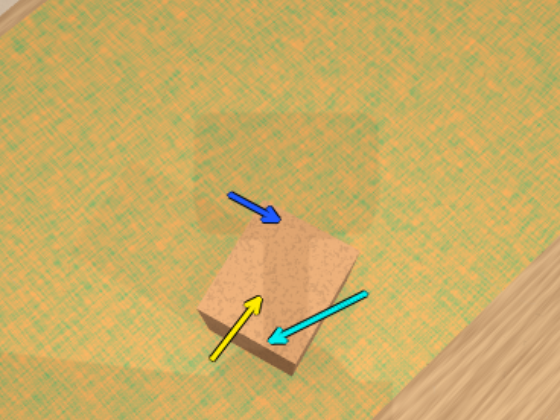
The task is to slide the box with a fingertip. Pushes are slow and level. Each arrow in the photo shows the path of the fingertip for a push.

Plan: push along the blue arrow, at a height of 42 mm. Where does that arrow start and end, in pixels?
From (230, 194) to (277, 219)

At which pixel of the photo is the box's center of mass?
(278, 293)

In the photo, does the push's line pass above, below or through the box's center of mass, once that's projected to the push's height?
Above it

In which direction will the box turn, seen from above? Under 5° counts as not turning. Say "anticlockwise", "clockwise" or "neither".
clockwise
